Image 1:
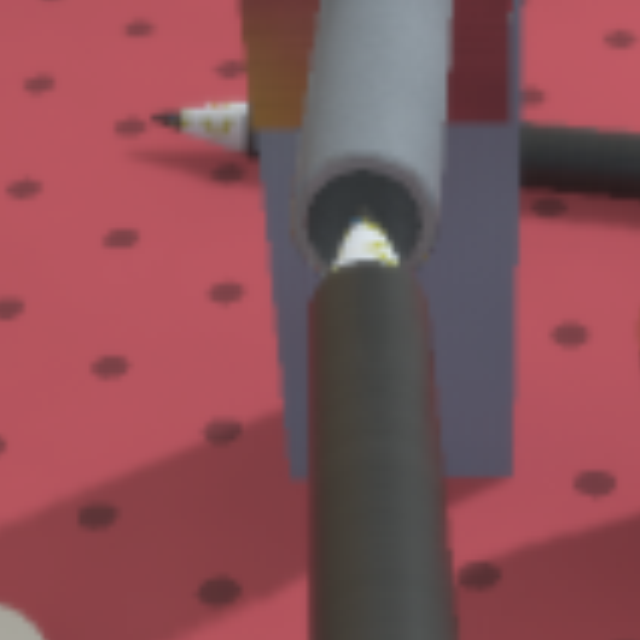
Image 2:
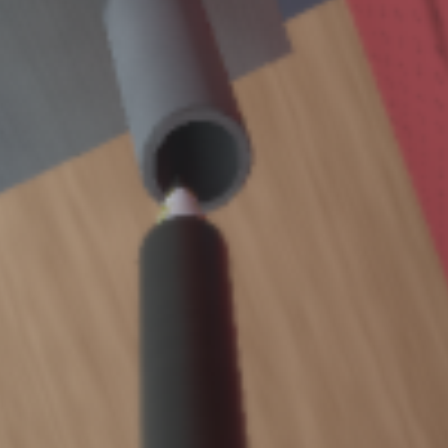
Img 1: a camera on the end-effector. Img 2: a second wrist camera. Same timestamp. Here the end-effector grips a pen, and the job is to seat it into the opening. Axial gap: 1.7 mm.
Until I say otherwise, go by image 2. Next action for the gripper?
Swing the pen's tail end 5.4 deg right and 4.3 deg away from the camera, pivoting on its leading end. Shift the pen 2 mm right. Then slide it straight in.
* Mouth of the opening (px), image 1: x=363, y=224
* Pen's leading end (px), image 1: x=363, y=209
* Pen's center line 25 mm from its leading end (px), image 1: x=370, y=362
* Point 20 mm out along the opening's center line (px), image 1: x=349, y=362
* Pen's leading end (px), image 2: x=179, y=179
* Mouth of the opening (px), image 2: x=197, y=163
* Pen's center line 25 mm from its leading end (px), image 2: x=185, y=291
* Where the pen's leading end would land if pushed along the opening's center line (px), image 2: x=176, y=171
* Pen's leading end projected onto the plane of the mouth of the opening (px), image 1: x=364, y=198
